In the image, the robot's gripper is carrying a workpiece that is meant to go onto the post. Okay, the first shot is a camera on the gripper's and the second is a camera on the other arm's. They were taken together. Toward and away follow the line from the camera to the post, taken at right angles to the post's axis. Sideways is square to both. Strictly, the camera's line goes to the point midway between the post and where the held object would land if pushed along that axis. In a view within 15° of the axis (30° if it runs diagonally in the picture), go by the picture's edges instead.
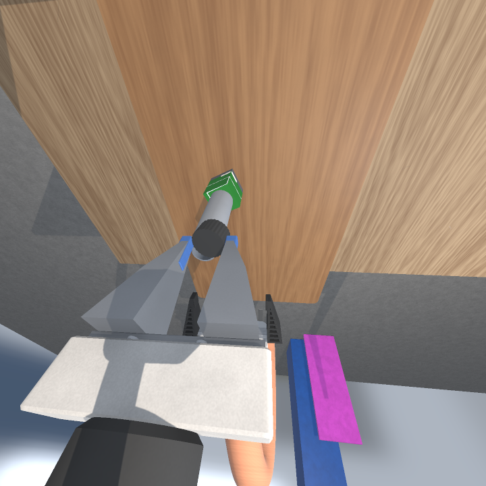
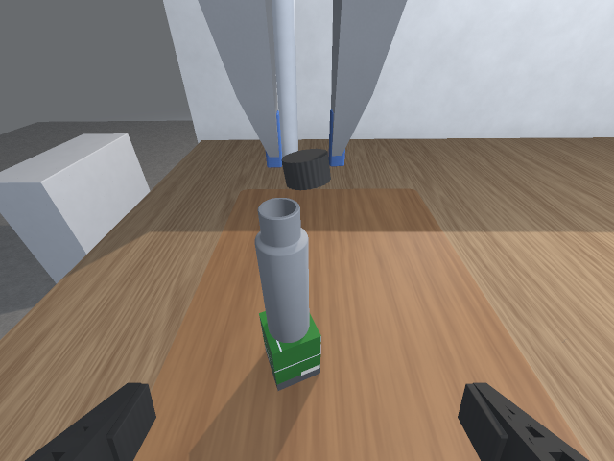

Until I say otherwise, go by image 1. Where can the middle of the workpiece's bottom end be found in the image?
(215, 233)
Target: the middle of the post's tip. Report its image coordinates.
(203, 253)
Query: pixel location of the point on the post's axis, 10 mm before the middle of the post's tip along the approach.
(200, 260)
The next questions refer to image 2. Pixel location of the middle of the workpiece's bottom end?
(308, 181)
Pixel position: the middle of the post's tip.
(278, 207)
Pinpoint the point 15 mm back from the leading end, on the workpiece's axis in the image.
(304, 158)
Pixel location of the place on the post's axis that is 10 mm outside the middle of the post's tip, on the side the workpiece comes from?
(277, 191)
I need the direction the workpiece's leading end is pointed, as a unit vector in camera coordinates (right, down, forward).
[0.15, 0.85, 0.50]
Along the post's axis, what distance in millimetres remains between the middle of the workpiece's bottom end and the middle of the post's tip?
3 mm
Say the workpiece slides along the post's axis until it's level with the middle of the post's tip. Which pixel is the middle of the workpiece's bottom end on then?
(308, 185)
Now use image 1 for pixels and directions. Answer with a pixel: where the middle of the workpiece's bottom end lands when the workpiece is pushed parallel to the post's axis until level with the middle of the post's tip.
(215, 231)
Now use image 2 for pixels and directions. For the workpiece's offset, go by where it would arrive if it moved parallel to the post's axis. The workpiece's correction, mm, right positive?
-18 mm
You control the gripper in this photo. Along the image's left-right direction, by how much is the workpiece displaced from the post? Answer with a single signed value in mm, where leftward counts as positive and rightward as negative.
-18 mm
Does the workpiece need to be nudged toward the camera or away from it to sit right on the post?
Toward it
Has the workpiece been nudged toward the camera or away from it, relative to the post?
Away from it
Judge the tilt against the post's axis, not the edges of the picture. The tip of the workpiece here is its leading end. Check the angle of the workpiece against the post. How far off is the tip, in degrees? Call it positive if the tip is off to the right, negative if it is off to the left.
+8°
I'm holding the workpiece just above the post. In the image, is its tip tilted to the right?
Yes
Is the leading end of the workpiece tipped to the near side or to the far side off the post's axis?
near side
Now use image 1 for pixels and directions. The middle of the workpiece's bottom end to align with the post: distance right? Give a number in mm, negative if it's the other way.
-4
